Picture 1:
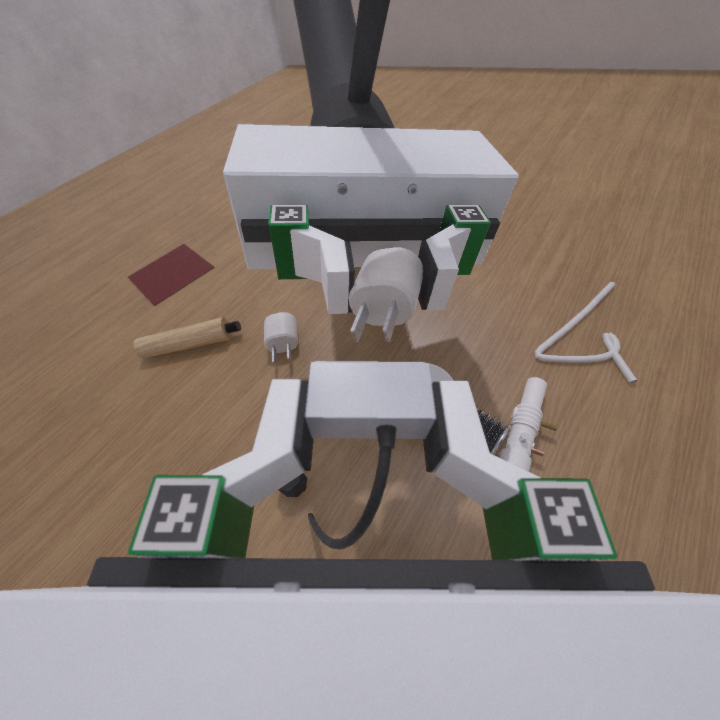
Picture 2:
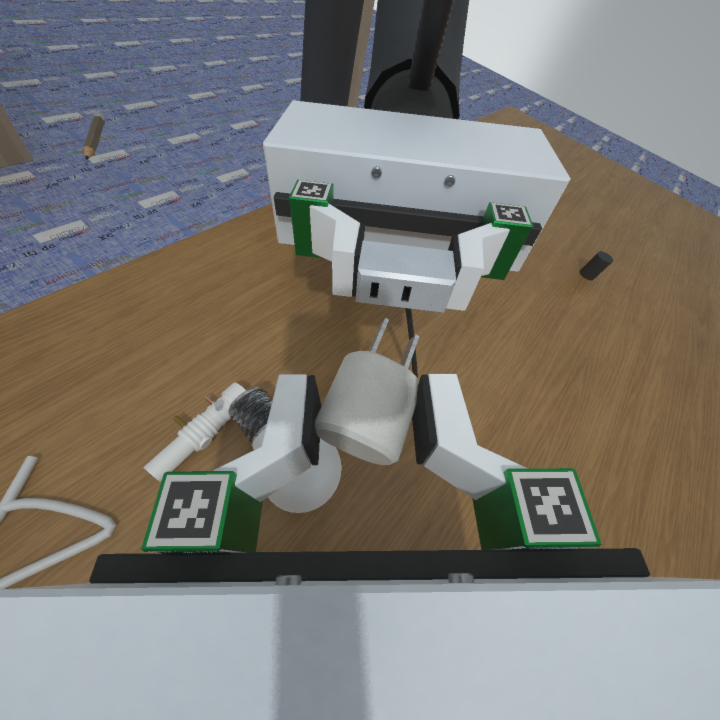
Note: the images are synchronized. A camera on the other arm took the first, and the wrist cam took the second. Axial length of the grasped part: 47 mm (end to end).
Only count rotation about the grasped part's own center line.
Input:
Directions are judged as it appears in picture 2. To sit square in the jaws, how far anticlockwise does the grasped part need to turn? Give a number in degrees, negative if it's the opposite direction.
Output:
19
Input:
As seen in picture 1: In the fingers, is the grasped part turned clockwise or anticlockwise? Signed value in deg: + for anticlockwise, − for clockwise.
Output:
19
